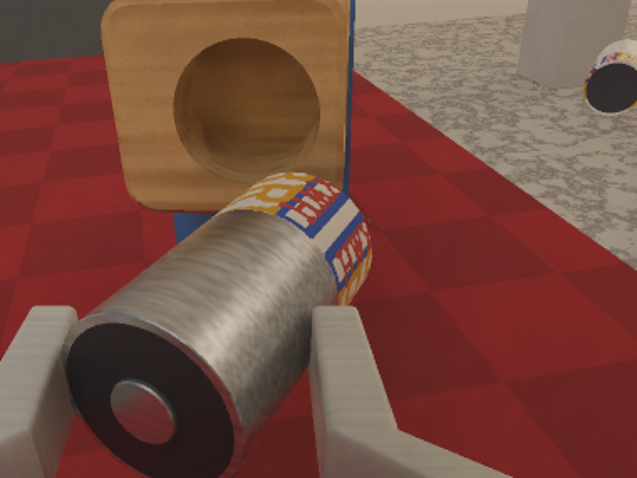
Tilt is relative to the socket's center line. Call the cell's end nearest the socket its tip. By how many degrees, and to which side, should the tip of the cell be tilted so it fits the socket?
18° to the left

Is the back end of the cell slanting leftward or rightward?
It slants leftward.

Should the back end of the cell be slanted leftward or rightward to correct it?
It should be slanted rightward.

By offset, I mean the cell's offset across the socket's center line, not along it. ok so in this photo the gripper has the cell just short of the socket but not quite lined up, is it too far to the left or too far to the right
too far to the right

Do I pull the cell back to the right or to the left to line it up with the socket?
left

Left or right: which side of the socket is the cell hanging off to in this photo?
right

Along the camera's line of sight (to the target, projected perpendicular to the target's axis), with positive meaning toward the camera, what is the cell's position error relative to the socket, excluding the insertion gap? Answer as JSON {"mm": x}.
{"mm": -17.8}
